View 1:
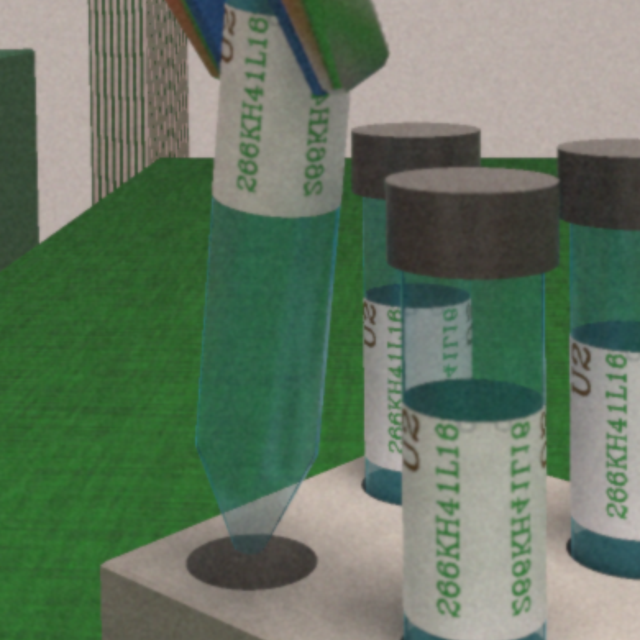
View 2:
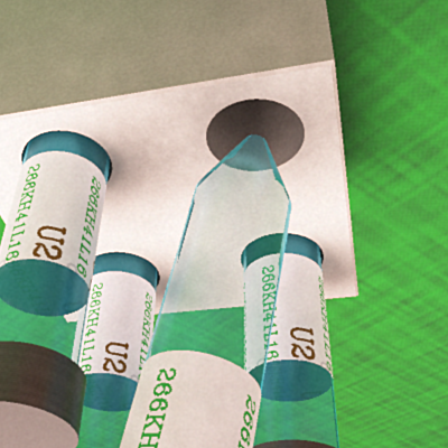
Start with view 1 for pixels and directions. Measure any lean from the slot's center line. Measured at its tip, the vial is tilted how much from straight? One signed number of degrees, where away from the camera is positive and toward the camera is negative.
+8.6°
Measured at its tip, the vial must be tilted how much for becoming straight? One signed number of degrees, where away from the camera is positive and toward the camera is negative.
-8.6°
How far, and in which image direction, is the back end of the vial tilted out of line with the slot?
4.9° to the right
